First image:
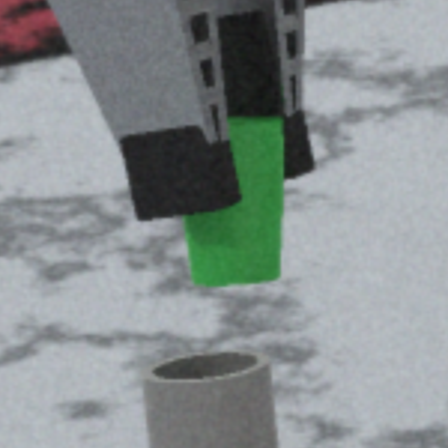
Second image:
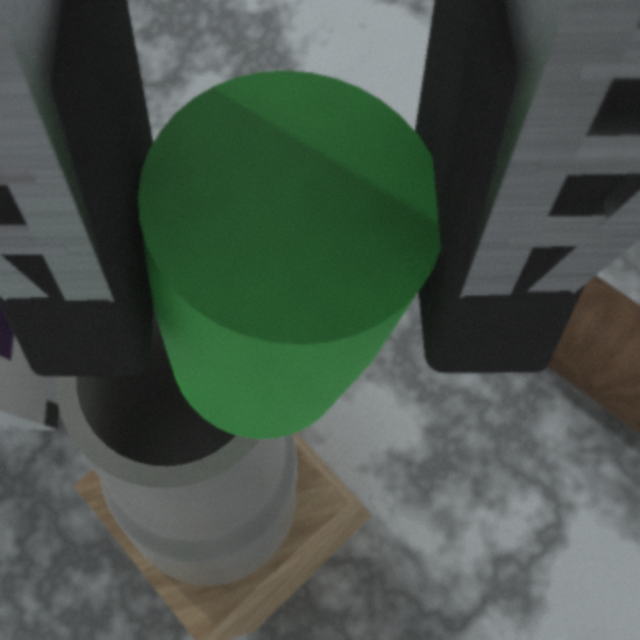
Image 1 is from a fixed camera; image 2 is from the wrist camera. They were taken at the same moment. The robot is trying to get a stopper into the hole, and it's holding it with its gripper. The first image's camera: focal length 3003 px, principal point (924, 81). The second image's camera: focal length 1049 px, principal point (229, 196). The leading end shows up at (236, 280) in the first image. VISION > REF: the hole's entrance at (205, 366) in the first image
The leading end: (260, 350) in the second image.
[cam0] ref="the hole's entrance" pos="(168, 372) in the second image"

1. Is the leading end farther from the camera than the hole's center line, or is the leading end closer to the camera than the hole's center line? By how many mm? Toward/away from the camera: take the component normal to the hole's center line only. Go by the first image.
Farther, 8.0 mm

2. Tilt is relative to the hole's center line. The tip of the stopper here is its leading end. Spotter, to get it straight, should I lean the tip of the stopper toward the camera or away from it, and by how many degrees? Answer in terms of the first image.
Away from the camera, 5°

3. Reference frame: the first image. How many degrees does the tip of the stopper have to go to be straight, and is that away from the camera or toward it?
5°, away from the camera

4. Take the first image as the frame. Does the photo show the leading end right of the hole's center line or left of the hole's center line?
Right

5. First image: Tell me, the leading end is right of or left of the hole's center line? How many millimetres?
Right, 7.8 mm

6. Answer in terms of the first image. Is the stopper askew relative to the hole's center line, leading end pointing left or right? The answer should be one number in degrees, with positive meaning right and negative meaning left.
-3

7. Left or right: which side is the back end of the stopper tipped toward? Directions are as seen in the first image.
Right

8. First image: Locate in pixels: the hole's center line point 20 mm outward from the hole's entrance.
(195, 270)

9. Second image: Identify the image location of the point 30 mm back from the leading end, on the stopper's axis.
(289, 214)

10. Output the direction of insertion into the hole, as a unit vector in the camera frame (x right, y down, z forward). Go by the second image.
[0.05, 0.46, 0.89]

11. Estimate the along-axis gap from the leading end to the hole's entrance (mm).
15.3 mm

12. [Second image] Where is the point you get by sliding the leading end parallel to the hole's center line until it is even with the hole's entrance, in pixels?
(264, 395)

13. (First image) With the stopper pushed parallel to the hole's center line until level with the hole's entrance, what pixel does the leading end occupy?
(243, 352)
